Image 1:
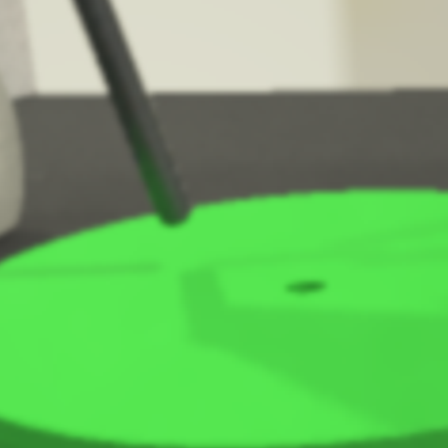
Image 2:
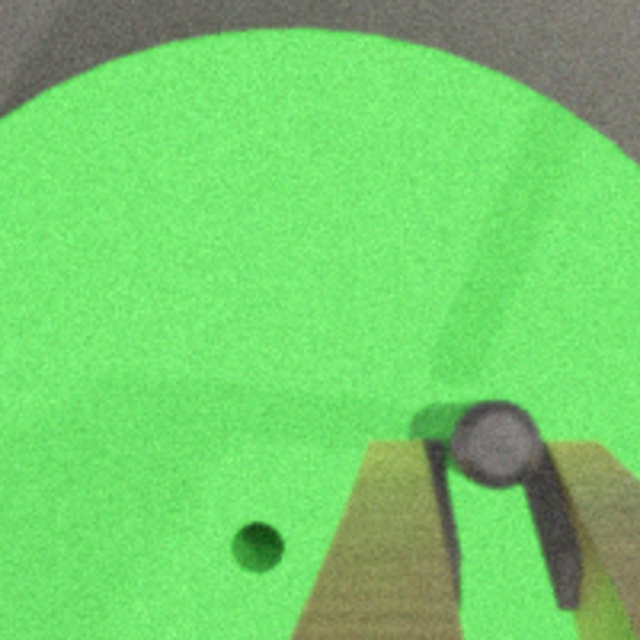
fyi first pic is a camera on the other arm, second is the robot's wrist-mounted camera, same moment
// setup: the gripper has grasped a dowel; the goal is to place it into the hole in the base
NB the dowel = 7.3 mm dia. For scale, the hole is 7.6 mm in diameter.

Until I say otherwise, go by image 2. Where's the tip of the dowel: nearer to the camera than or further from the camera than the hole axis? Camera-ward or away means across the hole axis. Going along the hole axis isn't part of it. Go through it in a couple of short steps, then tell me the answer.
Image 2: leading end at (435, 431), hole at (257, 547)
Image 1: leading end at (178, 222), hole at (305, 286)
Let g be the gap along the axis, d the offset away from image 2's camera, and s the offset to the right in image 2
s ≈ 24.9 mm
In image 2 it looks -17.4 mm out along the axis: 0.35 g + 0.92 d - 0.17 s = -17.4
In image 1 it looks 14.9 mm out along the axis: 0.95 g + 0.09 d + 0.3 s = 14.9
Solving: g = 9.5 mm, d = -17.9 mm
So: nearer
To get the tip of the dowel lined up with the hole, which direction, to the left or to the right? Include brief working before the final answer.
Leading end at (435, 431), hole at (257, 547)
Gap along the axis ≈ 9.6 mm
Pushed straight in, it lands at (429, 413)
Its miss has a component of 179.0 px to the right
Scale that way ≈ 7.19 px/mm
Offset = 179.0 / 7.19 = 24.9 mm
So: left
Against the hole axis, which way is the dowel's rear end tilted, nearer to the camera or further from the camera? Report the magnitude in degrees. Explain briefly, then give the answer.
Leading end at (435, 431)
50 mm back along its center line: (471, 439)
If it were straight, that would be at (479, 574)
The difference has a component of 129.8 px nearer to the camera
At about 10.2 px/mm, that's 129.8 / 10.2 = 12.7 mm
Its rear end leans asin(12.7 / 50) = 15° that way, so its leading end points further from the camera
So: 15° nearer
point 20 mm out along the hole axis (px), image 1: (297, 181)
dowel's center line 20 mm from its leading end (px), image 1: (142, 130)
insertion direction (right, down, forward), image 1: [0.12, 0.94, 0.31]
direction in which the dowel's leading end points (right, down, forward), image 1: [0.37, 0.87, 0.32]
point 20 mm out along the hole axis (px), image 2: (250, 604)
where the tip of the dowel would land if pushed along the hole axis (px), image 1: (183, 267)
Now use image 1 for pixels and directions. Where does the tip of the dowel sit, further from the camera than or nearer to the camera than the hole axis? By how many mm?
20.2 mm further
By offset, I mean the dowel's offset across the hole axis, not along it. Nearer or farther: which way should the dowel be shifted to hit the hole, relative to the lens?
Nearer
